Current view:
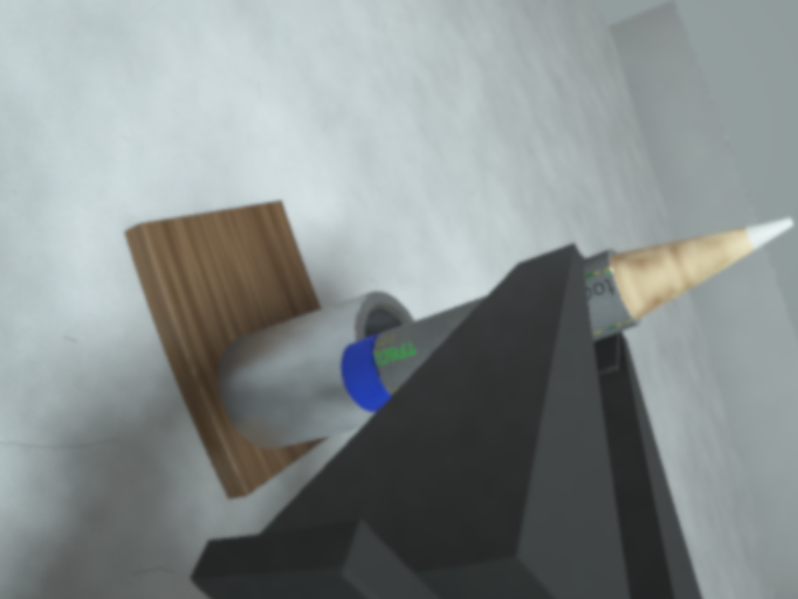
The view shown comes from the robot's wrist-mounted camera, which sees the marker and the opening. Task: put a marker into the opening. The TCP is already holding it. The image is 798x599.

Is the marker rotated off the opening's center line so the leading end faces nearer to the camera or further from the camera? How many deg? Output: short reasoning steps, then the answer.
If it were straight, the marker would be seen about 55° from end-on
It's seen about 57° from end-on
Its back end leans 57 - 55 = 2° further from the camera, so its leading end points nearer to the camera
Final answer: Nearer, 2°
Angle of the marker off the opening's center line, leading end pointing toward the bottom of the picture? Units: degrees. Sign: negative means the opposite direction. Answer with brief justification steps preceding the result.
Leading end at (360, 378)
50 mm back along its center line: (536, 318)
If it were straight, that would be at (536, 324)
The difference has a component of 5.2 px toward the top of the picture
At about 4.4 px/mm, that's 5.2 / 4.4 = 1.2 mm
Its back end leans asin(1.2 / 50) = 1° that way, so its leading end points toward the bottom of the picture
Final answer: 1
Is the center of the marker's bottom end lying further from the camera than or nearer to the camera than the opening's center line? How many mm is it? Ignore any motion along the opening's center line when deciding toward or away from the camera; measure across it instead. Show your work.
Leading end at (360, 378), opening at (396, 352)
Gap along the axis ≈ 0.5 mm
Pushed straight in, it lands at (359, 378)
Its miss has a component of 43.3 px nearer to the camera
Scale that way ≈ 2.02 px/mm
Offset = 43.3 / 2.02 = 21.4 mm
Final answer: Nearer, 21.4 mm
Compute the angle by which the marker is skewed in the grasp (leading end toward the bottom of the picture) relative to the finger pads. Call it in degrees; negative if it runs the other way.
0
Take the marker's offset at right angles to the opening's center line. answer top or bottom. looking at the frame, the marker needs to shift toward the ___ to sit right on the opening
top
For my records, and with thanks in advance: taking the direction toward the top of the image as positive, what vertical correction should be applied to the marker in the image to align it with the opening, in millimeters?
+3.8 mm
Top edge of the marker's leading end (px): (350, 347)
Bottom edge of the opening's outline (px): (410, 397)
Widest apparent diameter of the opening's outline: 94 px
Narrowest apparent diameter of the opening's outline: 48 px
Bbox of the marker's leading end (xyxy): [340, 347, 379, 409]
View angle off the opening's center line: 59°
